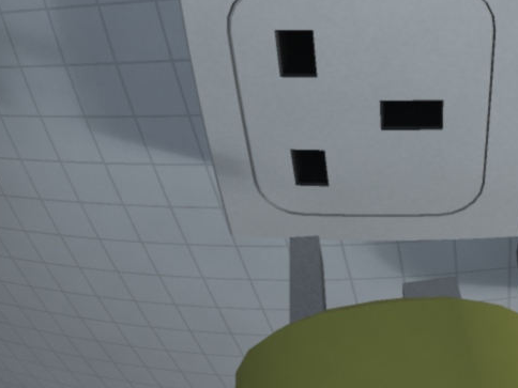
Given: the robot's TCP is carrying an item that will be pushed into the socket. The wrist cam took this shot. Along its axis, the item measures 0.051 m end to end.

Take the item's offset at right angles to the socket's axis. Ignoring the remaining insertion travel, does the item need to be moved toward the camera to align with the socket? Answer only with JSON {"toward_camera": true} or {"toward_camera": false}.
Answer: {"toward_camera": true}

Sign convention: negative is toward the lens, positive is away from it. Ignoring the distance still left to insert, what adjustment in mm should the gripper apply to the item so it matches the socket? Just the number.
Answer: -19.6

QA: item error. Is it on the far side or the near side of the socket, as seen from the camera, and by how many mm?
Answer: Far side, 19.6 mm

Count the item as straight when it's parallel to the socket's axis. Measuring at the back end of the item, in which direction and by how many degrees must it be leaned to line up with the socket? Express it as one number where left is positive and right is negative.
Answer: +8°

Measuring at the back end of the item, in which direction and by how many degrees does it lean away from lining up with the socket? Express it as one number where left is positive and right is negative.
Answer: -8°

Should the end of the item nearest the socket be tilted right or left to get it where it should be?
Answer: right

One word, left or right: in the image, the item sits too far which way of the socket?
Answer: right

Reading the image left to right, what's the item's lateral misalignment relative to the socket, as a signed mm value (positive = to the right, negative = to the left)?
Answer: +3.9 mm

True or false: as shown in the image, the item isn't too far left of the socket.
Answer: True
